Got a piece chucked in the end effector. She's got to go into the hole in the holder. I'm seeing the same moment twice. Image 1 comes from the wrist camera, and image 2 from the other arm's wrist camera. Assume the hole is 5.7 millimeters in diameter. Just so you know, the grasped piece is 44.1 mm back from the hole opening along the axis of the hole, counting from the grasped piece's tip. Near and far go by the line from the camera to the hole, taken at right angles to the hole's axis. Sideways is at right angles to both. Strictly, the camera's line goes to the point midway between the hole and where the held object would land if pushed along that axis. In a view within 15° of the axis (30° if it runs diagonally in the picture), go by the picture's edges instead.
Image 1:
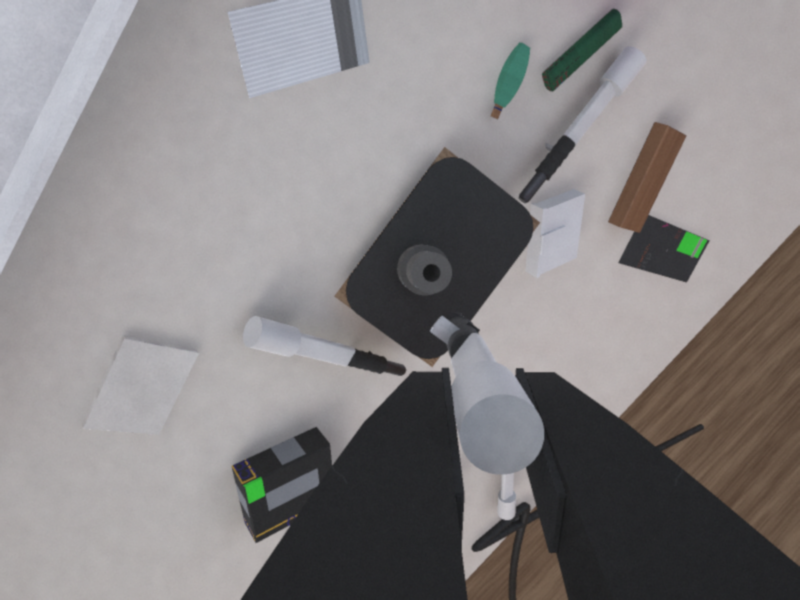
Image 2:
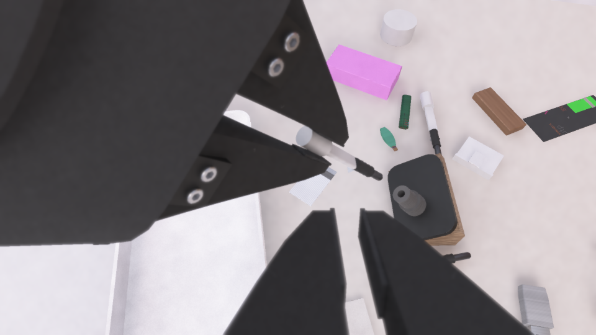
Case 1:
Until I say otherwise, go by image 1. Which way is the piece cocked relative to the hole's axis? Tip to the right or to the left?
right
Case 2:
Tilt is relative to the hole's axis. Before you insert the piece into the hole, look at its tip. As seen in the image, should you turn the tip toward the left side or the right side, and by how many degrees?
The left side, 6.3 degrees
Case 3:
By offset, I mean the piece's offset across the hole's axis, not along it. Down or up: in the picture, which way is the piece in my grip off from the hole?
down
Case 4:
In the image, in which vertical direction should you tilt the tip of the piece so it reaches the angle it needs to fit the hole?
Down
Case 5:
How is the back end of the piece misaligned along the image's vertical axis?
Tilted down
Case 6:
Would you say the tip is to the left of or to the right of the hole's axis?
left
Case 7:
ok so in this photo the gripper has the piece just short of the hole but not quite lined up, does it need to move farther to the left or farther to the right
farther to the right
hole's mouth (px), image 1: (431, 272)
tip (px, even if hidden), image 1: (454, 321)
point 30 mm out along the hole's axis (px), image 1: (448, 279)
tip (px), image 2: (380, 177)
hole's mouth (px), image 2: (401, 193)
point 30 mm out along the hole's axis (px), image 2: (382, 177)
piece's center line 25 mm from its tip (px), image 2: (358, 165)
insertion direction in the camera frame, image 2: [0.62, 0.40, 0.68]
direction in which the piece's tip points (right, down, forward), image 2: [0.66, 0.29, 0.70]
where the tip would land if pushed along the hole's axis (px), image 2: (409, 201)
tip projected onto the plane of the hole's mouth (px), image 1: (428, 301)
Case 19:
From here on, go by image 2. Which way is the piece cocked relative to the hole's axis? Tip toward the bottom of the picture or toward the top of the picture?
up
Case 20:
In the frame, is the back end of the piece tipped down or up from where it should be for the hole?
down
